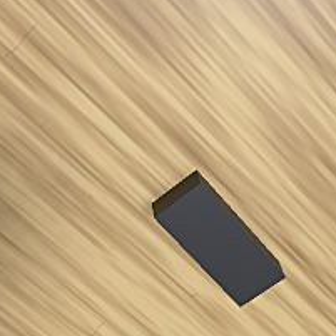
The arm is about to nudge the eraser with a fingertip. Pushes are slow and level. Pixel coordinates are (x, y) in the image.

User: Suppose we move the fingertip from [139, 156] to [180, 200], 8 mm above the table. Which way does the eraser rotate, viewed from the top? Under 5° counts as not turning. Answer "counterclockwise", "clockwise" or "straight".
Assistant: straight
